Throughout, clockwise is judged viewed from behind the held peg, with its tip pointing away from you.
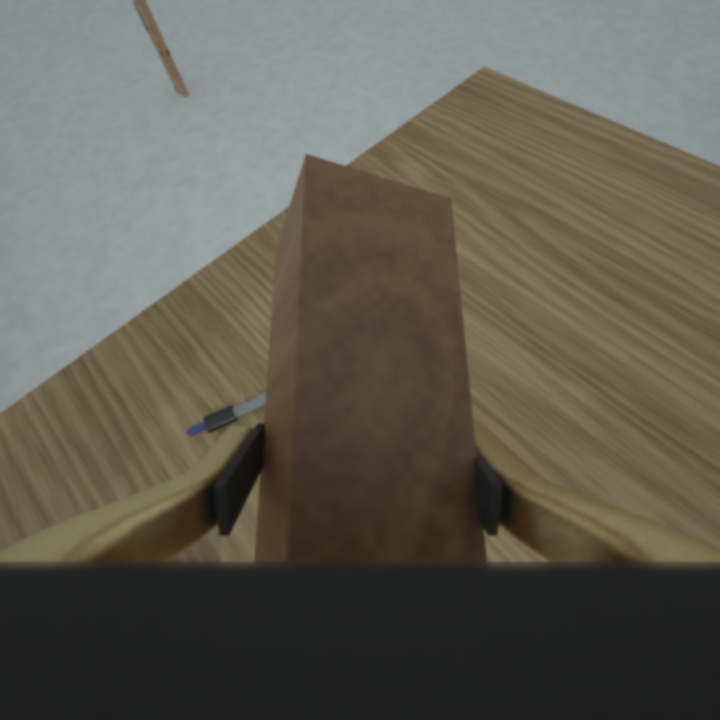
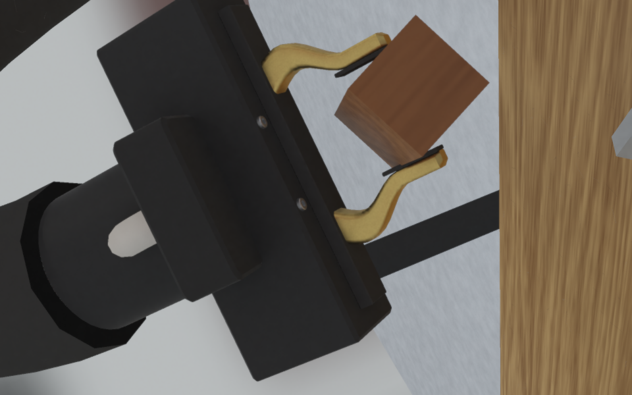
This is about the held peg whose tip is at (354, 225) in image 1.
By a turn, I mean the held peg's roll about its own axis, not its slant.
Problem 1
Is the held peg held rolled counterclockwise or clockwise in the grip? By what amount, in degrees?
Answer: clockwise, 22°
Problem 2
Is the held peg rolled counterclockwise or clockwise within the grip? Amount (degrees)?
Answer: clockwise, 22°
